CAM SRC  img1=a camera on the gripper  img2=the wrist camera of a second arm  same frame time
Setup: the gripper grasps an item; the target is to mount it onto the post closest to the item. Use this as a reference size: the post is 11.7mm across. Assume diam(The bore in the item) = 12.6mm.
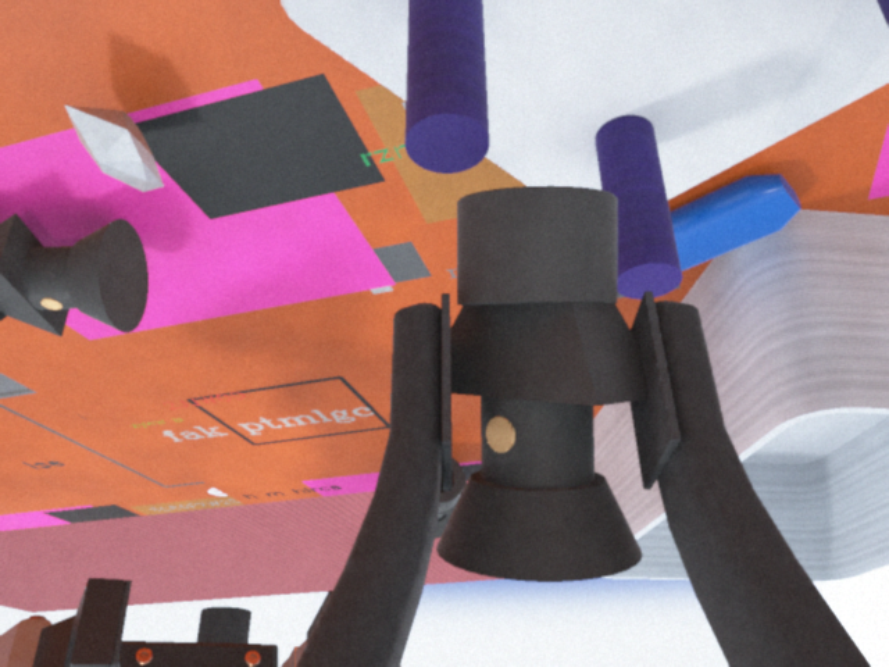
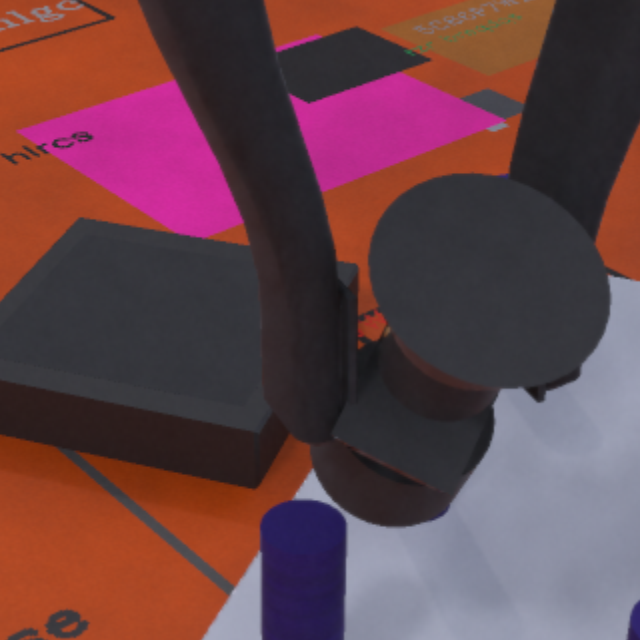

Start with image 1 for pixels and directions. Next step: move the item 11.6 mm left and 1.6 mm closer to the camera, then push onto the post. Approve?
No. Swing the item's tail end 2 degrees right and 30 degrees closer to the camera, pivoting on its leading end. Then make that move, and slide it straight on.
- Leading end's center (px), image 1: (535, 200)
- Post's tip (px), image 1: (447, 145)
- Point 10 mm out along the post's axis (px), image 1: (447, 202)
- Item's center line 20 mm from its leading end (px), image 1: (536, 350)
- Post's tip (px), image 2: (303, 526)
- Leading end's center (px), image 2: (387, 454)
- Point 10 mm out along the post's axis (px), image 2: (304, 467)
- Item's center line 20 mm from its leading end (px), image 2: (426, 386)
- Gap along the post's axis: 9.2 mm
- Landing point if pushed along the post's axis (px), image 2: (384, 508)
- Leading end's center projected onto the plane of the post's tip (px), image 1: (531, 147)
